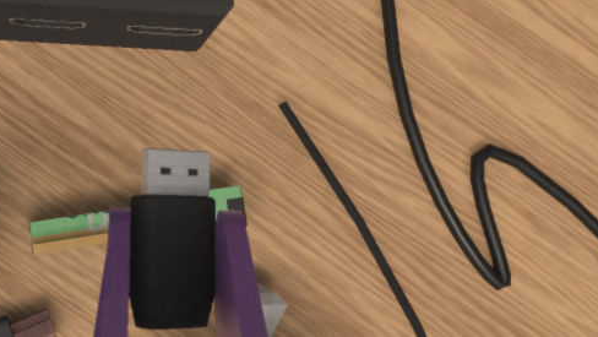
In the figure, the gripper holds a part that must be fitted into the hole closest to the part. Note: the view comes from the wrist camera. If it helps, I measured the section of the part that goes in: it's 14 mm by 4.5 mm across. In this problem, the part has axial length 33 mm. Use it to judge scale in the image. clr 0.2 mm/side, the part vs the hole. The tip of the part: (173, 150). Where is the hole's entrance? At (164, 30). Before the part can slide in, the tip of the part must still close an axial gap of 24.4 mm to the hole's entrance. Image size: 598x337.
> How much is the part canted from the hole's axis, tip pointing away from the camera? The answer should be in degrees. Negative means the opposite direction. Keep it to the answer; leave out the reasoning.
-1
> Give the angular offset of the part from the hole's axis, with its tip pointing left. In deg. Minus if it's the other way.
+1
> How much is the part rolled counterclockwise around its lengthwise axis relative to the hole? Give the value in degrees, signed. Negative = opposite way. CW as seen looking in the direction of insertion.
-23
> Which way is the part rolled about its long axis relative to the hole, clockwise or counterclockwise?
Clockwise
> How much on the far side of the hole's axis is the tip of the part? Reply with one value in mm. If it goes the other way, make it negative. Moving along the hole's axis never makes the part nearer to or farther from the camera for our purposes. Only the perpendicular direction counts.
-0.5
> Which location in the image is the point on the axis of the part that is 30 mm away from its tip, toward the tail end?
(171, 309)
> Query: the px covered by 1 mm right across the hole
4.8
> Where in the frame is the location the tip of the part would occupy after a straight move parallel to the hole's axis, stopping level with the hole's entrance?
(177, 30)
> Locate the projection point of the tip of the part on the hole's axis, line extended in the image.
(159, 149)
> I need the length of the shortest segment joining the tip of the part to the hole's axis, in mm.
2.9 mm
